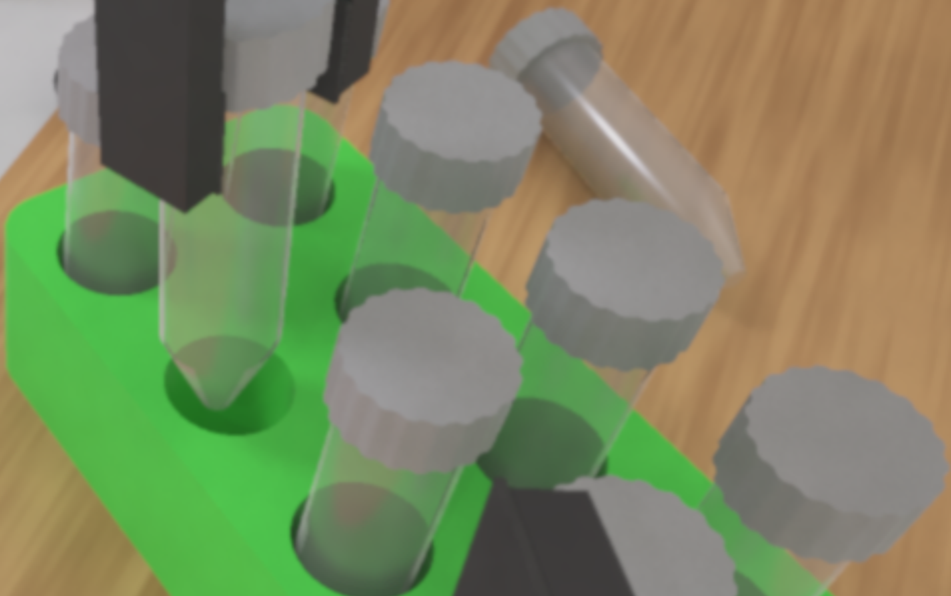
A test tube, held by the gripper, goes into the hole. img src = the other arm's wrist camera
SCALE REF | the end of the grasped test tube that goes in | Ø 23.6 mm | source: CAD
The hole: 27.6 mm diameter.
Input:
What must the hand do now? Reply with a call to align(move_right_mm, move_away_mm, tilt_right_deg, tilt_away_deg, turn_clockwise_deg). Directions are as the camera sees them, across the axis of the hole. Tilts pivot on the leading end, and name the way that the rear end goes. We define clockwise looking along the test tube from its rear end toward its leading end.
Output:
align(2.0, 5.4, 5, 0, 0)
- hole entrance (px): (229, 384)
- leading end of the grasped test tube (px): (216, 398)
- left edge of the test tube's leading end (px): (202, 397)
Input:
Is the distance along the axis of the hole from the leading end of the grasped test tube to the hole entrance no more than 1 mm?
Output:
yes
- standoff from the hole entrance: 0.9 mm
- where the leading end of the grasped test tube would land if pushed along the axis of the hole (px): (216, 401)
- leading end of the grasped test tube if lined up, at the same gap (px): (229, 381)
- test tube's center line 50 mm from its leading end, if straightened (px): (250, 221)
